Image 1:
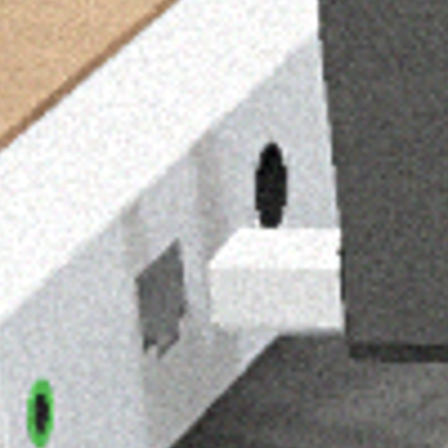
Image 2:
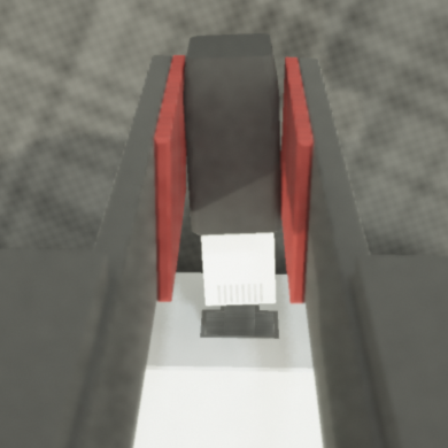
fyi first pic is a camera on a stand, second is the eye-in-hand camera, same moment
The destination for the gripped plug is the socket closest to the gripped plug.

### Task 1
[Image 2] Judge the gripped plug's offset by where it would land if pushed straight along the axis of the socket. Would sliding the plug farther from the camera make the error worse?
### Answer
No

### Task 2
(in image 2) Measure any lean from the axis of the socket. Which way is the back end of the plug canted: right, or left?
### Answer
It's canted left.
